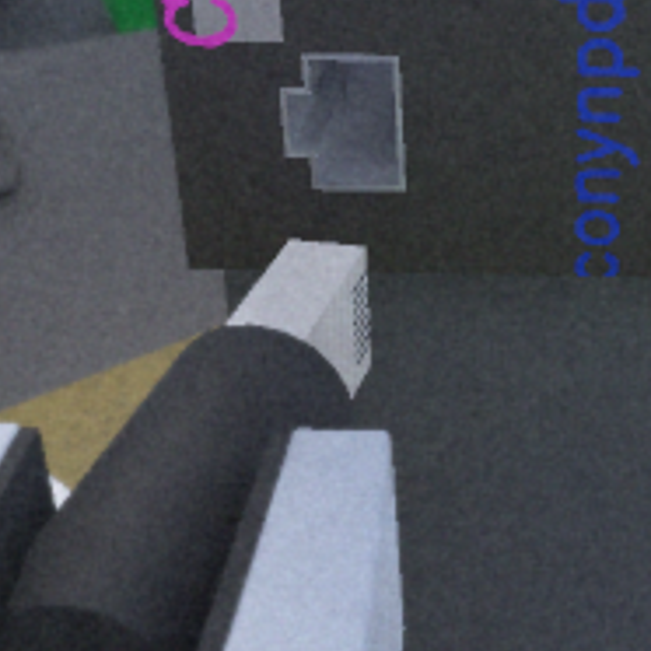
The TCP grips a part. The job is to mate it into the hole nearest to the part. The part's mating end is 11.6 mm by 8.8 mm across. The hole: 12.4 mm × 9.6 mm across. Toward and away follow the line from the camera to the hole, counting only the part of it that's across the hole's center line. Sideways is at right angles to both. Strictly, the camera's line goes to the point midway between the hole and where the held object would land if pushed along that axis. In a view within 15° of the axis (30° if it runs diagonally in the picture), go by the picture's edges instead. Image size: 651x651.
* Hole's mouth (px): x=354, y=123
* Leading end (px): x=332, y=300
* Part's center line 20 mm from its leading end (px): x=239, y=443
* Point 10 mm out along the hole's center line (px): x=333, y=178
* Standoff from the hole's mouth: 9.9 mm
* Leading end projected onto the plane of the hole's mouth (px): x=352, y=240
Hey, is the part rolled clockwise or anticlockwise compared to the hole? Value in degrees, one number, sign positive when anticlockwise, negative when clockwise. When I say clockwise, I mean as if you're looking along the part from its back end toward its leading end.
0.0
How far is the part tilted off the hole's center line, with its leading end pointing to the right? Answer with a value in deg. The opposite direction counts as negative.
8.8
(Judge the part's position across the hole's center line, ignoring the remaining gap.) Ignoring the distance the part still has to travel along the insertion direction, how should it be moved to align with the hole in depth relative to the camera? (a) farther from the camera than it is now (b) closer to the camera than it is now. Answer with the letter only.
b
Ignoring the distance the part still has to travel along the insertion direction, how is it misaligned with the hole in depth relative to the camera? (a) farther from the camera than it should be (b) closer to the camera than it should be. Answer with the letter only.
a
